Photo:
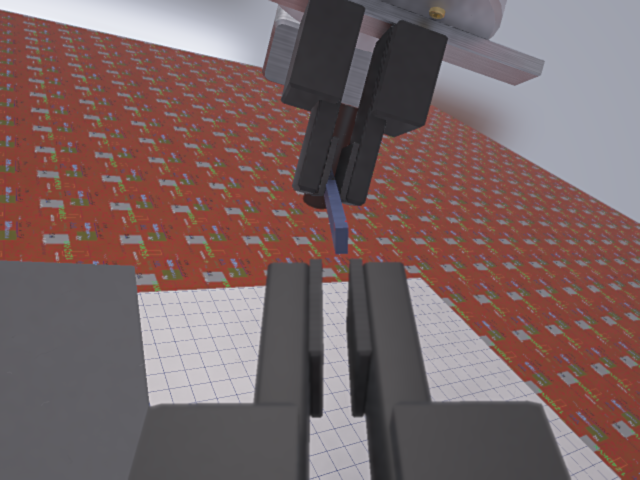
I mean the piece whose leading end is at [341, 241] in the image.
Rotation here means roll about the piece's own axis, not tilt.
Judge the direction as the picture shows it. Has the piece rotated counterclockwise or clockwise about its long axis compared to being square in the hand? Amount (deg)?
counterclockwise, 17.9 degrees

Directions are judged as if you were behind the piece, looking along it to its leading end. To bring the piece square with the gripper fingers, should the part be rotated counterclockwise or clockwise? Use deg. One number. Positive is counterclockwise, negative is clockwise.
17.9

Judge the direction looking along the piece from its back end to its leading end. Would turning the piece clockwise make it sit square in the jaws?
no
